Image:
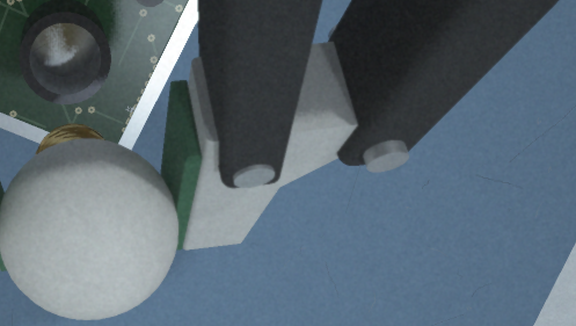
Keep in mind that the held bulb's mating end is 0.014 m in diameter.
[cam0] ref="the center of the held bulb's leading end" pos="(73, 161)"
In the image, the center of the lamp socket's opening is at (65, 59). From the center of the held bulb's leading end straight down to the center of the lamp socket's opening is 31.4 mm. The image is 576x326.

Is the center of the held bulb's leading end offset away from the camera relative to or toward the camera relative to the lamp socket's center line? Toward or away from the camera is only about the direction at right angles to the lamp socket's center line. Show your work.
Leading end at (73, 161), lamp socket at (65, 59)
Gap along the axis ≈ 31.4 mm
Pushed straight in, it lands at (68, 104)
Its miss has a component of 44.7 px away from the camera
Scale that way ≈ 4.68 px/mm
Offset = 44.7 / 4.68 = 9.6 mm
=> Away
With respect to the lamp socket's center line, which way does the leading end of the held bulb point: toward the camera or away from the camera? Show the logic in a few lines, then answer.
Leading end at (73, 161)
30 mm back along its center line: (88, 231)
If it were straight, that would be at (82, 245)
The difference has a component of 13.2 px toward the camera
At about 6.38 px/mm, that's 13.2 / 6.38 = 2.1 mm
Its back end leans asin(2.1 / 30) = 4° that way, so its leading end points away from the camera
=> Away
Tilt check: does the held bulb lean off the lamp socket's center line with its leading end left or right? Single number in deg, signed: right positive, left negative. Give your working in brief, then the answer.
Leading end at (73, 161)
30 mm back along its center line: (88, 231)
If it were straight, that would be at (82, 245)
The difference has a component of 7.7 px right
At about 7.31 px/mm, that's 7.7 / 7.31 = 1.1 mm
Its back end leans asin(1.1 / 30) = 2° that way, so its leading end points left
=> -2
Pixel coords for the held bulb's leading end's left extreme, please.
(35, 165)
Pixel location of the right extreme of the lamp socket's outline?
(100, 56)
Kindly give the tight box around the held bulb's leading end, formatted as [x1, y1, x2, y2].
[35, 123, 111, 196]
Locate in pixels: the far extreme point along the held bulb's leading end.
(77, 196)
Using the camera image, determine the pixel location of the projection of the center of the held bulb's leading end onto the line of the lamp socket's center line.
(70, 108)
